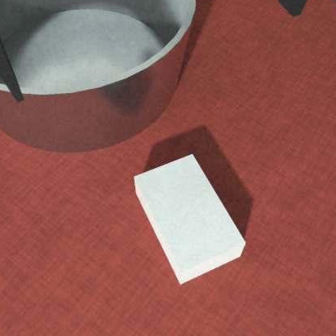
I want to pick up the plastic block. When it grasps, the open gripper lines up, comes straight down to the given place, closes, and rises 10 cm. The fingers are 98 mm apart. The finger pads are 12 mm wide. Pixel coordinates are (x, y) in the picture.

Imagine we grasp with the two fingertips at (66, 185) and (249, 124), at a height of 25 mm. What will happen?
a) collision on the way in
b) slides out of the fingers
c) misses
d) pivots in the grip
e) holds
c
